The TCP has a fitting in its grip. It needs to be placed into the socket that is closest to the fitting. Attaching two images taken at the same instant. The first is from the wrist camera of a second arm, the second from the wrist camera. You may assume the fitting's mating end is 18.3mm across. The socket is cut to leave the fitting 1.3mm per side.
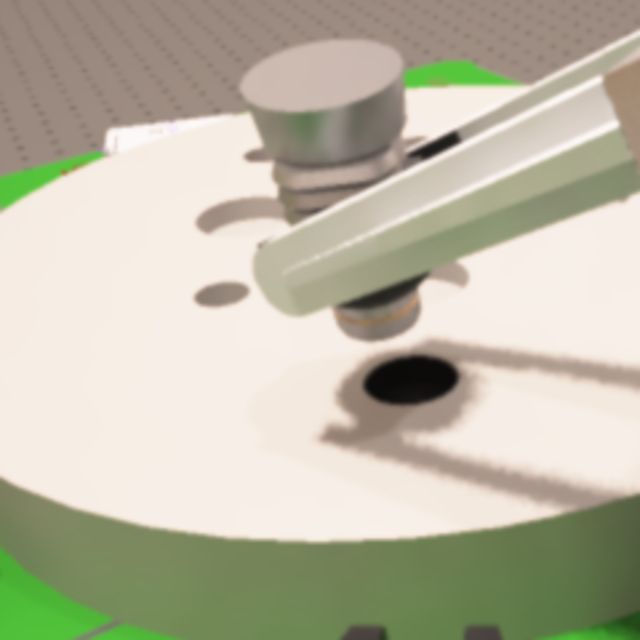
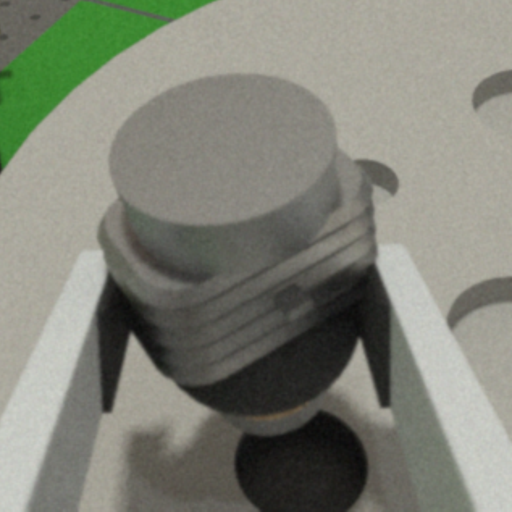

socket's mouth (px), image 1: [411, 379]
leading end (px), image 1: [379, 317]
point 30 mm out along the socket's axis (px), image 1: [392, 250]
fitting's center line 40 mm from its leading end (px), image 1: [334, 127]
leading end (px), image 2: [269, 385]
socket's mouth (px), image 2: [300, 462]
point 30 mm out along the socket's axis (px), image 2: [304, 342]
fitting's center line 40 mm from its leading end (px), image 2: [232, 197]
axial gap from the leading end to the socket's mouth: 17 mm
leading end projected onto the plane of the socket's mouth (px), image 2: [269, 450]
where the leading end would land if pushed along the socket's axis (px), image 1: [390, 388]
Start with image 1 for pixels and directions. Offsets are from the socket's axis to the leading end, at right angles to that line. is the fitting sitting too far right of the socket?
no
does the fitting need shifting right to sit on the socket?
yes
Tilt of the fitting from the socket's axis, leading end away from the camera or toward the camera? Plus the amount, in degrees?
away, 6 deg
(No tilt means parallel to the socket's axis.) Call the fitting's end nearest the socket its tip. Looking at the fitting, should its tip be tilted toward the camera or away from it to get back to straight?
toward
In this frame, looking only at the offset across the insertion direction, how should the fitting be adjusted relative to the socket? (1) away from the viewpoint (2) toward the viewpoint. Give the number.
1
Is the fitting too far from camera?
No
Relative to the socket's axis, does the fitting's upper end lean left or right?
left
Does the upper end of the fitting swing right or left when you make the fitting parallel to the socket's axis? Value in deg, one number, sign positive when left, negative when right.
-4
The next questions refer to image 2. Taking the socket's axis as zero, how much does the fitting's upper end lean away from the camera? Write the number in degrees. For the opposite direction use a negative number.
-1
